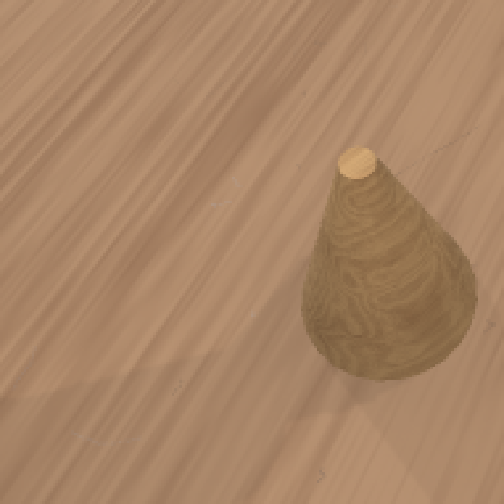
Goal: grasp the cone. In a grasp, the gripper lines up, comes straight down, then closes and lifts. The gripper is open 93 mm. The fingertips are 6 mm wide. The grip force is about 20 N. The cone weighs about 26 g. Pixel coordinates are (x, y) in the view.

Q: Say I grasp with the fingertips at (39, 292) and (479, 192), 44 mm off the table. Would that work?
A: Yes
